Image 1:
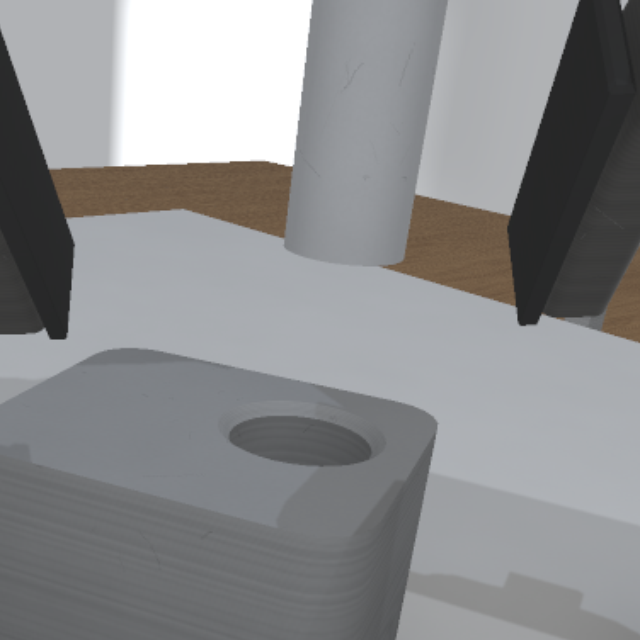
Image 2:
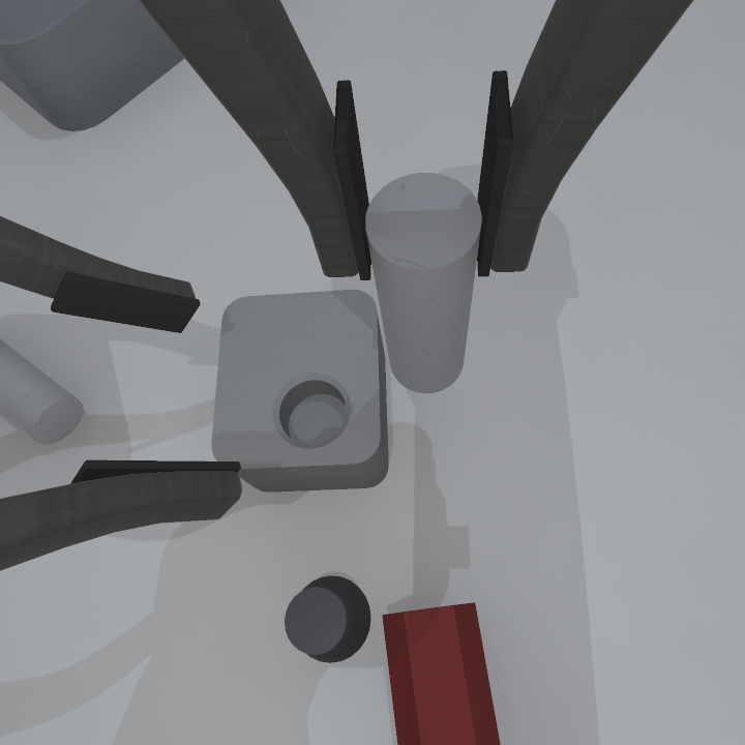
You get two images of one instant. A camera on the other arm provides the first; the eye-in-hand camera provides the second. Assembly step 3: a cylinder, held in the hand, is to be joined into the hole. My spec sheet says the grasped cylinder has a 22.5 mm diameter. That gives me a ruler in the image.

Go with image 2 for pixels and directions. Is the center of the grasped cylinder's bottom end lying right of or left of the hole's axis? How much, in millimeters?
right, 40.1 mm

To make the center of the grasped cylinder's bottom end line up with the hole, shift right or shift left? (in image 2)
left

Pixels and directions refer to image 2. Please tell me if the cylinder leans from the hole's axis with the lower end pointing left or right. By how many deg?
right, 0.4°

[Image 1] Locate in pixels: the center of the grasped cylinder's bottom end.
[343, 251]

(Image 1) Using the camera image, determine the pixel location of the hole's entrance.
[301, 431]

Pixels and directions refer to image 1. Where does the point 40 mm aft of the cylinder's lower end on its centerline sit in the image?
[377, 16]

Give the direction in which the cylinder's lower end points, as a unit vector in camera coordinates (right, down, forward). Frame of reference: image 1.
[-0.08, 0.89, 0.44]

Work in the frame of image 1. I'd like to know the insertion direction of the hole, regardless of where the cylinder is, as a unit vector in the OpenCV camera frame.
[-0.08, 0.90, 0.44]

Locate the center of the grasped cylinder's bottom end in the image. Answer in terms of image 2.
[426, 358]

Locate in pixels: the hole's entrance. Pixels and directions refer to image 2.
[311, 409]

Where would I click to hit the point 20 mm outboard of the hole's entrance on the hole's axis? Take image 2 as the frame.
[299, 389]

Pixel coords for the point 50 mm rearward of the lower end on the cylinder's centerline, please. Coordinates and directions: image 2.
[424, 273]

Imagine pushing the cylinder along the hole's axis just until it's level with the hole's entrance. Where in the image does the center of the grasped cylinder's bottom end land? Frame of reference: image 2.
[426, 383]

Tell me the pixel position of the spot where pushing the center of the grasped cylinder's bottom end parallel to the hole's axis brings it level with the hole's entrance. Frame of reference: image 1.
[328, 358]
